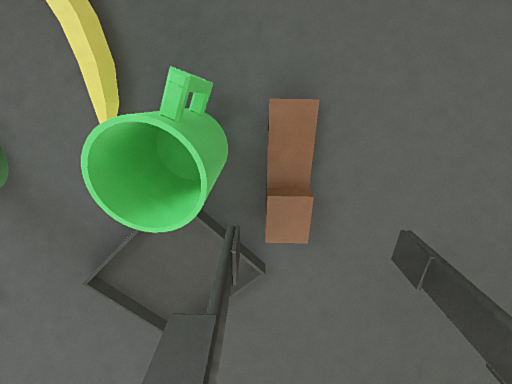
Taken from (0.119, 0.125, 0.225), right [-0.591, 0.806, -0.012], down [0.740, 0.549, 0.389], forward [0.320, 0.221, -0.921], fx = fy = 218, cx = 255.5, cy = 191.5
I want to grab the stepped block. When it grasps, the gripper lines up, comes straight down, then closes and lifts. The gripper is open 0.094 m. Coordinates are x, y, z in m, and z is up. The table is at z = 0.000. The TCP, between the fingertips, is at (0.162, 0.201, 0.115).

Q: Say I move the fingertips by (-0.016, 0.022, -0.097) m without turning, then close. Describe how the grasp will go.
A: A finger hits the stepped block on the way in.

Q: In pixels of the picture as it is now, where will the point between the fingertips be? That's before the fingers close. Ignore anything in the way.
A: (320, 185)

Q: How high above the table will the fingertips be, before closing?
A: 0.017 m

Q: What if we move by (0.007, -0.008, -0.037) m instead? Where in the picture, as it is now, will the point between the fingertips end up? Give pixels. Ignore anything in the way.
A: (290, 214)

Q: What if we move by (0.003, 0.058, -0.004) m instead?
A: (376, 284)

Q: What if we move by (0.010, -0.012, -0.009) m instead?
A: (290, 234)

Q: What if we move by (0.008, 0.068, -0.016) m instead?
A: (371, 281)

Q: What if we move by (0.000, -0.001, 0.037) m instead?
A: (337, 291)

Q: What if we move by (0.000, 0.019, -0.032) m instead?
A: (325, 229)

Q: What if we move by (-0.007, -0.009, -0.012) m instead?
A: (309, 216)
